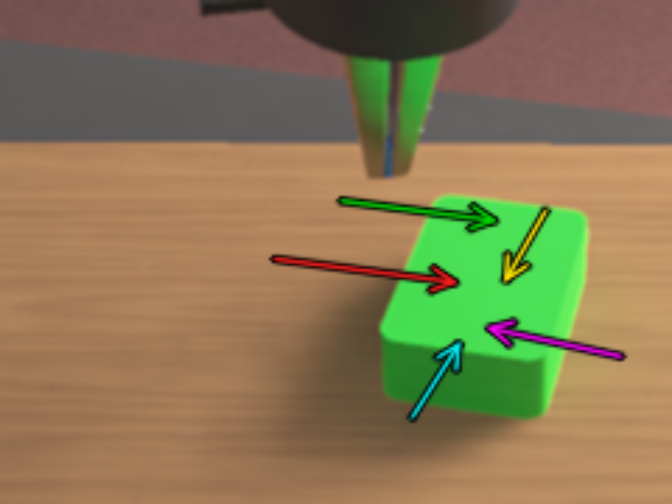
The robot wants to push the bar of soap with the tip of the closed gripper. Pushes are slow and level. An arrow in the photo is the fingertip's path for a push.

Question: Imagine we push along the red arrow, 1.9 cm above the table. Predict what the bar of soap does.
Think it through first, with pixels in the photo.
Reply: The push goes from (274, 259) to (454, 282).
In the photo, it goes mostly right.
The center of mass is at (487, 301). Projected to the push's height, it's at (488, 286).
The push's line passes through the center of mass.
Pushing right, through the center of mass, slides it with almost no turn.
Answer: It slides along with almost no turn.
